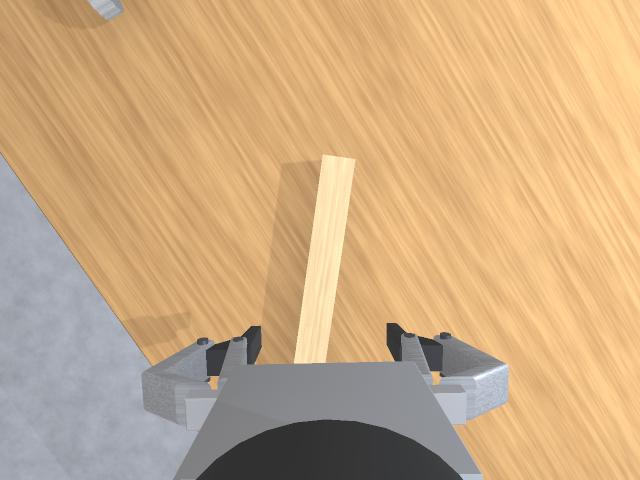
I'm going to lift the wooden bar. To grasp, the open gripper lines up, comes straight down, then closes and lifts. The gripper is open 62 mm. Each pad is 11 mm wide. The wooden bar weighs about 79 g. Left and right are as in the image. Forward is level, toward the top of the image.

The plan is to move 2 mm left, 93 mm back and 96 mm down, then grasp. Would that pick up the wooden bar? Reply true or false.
true

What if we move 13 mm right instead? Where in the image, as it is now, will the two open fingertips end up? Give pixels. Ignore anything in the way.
(287, 336) and (412, 333)

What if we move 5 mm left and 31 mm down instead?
(262, 316) and (367, 314)

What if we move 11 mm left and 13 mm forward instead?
(238, 311) and (364, 308)

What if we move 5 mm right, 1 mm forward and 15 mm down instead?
(276, 323) and (390, 321)

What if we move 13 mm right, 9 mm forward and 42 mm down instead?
(294, 296) and (395, 294)

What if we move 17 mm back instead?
(261, 370) and (385, 367)

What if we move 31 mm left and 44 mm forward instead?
(195, 249) and (323, 246)
